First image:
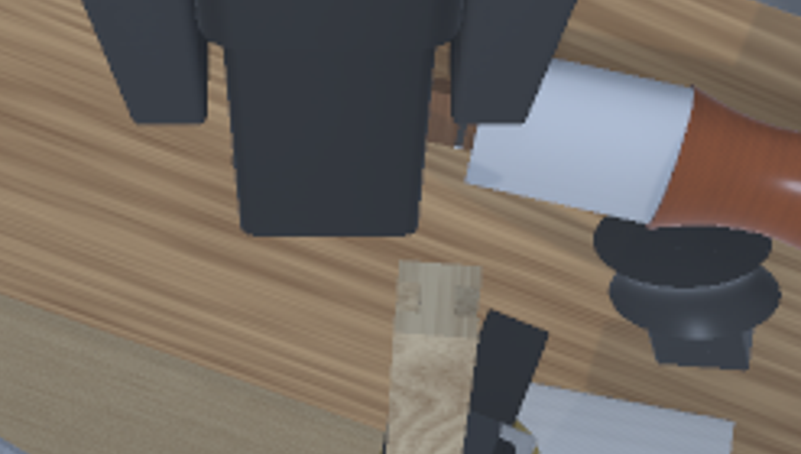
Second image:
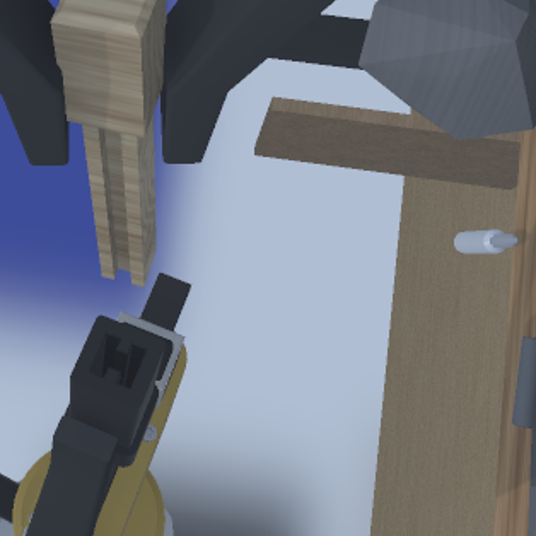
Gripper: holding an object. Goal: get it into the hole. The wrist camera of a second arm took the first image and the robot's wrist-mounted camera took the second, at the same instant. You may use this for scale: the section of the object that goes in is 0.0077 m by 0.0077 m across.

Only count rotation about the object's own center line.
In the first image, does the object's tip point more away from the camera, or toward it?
Toward

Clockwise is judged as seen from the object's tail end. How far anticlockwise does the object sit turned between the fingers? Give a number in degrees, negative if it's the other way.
-18

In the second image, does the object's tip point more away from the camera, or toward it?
Away
